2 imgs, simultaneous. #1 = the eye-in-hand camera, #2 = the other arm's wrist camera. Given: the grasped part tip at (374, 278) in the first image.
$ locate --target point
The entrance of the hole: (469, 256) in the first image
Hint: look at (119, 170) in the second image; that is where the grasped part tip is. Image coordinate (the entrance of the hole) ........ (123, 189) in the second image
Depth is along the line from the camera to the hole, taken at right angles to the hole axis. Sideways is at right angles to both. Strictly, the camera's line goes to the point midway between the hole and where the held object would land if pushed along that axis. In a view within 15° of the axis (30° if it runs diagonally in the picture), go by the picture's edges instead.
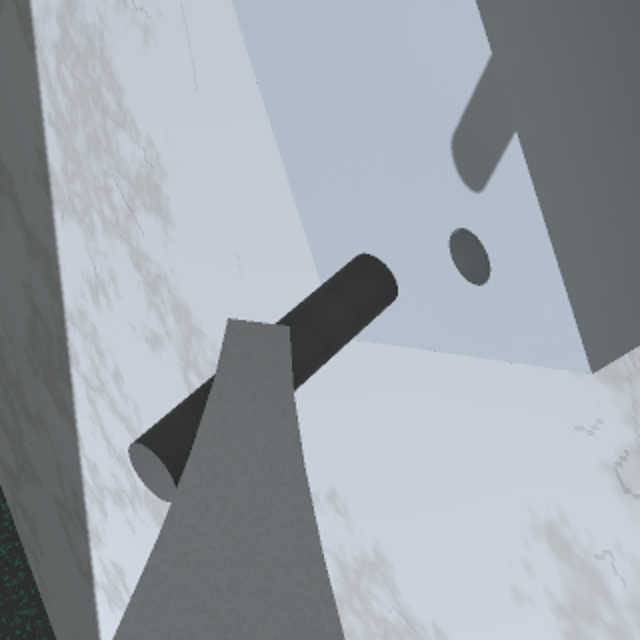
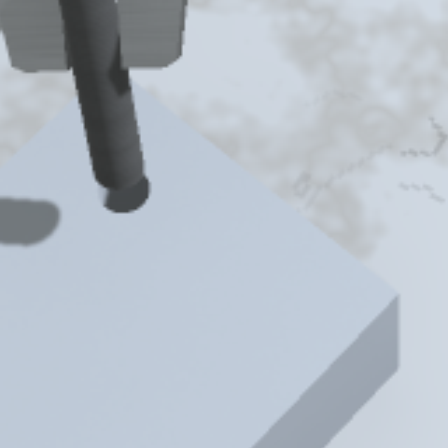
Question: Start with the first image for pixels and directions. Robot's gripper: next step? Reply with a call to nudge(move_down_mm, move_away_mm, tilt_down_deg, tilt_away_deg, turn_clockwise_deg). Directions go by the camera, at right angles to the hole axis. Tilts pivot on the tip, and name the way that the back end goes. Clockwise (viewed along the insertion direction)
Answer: nudge(2.0, -2.0, -13, 7, 0)
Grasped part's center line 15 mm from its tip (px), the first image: (273, 366)
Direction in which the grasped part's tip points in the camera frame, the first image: [0.65, -0.41, 0.65]
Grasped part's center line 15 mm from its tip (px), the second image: (101, 75)
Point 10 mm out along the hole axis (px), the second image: (112, 149)
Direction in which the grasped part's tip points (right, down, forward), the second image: [0.04, 0.61, 0.79]
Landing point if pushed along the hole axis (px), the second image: (130, 210)
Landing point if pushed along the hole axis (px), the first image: (450, 243)
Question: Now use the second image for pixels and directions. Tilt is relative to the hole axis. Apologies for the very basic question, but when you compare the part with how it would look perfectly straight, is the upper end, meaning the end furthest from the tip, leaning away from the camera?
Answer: Yes
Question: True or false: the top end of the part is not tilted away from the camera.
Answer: False
